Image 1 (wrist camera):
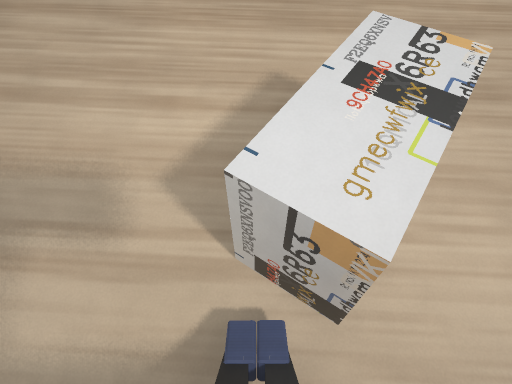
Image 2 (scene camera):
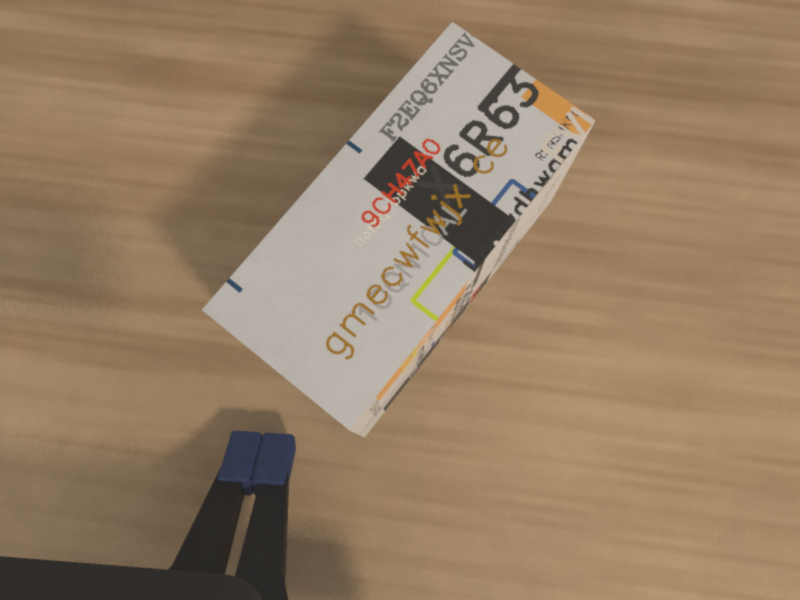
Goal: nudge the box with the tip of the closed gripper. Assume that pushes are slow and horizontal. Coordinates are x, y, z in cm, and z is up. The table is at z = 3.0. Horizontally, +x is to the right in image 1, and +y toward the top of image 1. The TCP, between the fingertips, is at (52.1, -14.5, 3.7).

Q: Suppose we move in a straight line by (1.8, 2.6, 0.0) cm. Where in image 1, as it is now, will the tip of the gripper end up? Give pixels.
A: (305, 252)

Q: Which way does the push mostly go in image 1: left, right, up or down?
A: up

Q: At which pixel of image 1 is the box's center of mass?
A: (356, 159)

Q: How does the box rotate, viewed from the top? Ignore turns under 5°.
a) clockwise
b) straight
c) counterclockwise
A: b

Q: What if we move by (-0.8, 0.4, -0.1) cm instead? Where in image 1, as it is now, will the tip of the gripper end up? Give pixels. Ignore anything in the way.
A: (230, 315)
